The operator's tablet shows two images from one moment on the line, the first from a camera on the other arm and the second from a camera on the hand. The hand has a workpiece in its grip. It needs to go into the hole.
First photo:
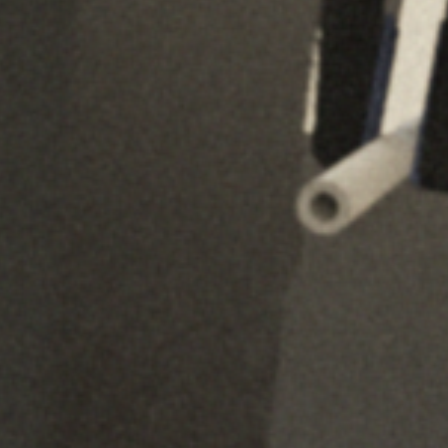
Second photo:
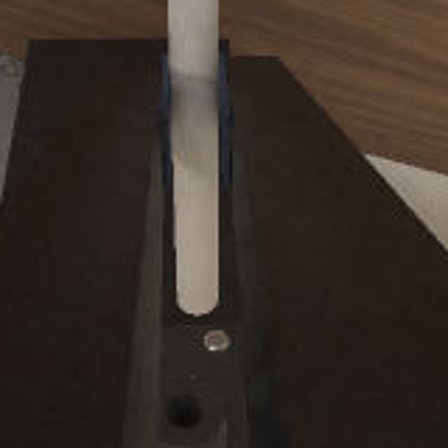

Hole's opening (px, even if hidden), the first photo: [235, 238]
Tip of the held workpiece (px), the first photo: [324, 207]
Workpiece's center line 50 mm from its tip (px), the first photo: [410, 144]
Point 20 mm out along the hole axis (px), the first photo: [290, 203]
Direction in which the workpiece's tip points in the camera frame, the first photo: [-0.32, 0.21, -0.92]
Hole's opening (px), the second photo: [184, 410]
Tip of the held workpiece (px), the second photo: [197, 298]
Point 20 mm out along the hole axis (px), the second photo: [183, 332]
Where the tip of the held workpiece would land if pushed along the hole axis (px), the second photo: [197, 404]
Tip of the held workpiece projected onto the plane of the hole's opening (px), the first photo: [256, 254]
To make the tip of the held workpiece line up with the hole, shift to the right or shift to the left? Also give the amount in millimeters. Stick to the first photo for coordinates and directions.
Left, 2.0 mm
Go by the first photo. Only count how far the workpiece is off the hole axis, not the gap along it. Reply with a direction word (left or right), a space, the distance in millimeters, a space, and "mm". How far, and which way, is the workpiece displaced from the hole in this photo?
right 2.0 mm
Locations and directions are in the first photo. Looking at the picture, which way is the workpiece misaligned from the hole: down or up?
Down
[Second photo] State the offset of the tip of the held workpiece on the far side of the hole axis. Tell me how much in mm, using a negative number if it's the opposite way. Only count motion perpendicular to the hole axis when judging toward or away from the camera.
1.2
